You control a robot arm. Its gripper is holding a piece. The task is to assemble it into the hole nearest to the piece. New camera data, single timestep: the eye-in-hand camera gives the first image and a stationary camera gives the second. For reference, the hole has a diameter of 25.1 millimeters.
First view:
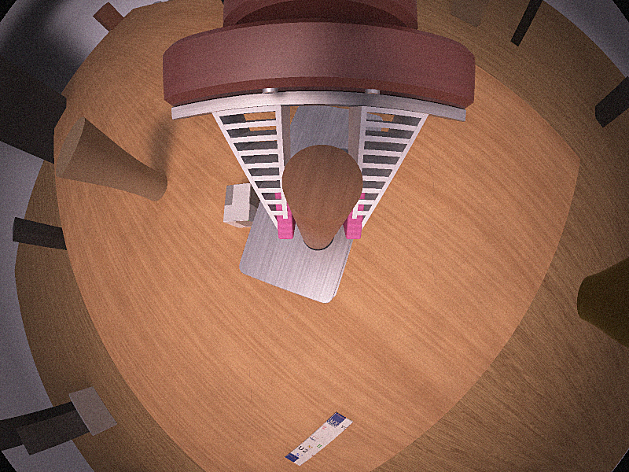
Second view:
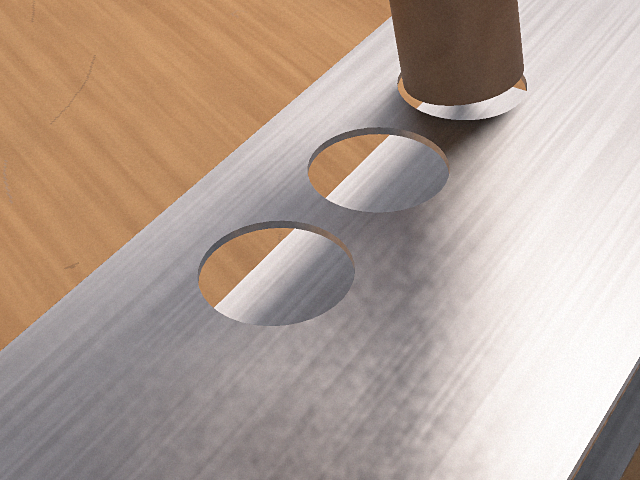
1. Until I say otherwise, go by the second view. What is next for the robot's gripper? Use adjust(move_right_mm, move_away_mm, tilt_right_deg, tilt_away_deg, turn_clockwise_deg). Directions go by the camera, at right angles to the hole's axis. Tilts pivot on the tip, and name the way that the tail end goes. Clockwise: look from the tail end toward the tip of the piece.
adjust(-0.1, 0.1, 10, -3, 0)
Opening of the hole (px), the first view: (318, 234)
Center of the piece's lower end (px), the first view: (317, 233)
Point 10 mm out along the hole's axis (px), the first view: (315, 232)
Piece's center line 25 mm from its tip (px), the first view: (318, 228)
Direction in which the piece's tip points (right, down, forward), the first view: [0.00, 0.12, 0.99]
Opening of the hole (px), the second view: (461, 83)
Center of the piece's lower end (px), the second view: (463, 74)
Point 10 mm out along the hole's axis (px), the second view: (464, 38)
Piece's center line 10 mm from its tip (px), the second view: (456, 27)
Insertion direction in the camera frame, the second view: [0.03, 0.76, 0.65]
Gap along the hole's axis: 2.2 mm
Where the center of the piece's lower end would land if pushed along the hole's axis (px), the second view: (462, 83)
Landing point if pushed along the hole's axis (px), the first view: (317, 234)
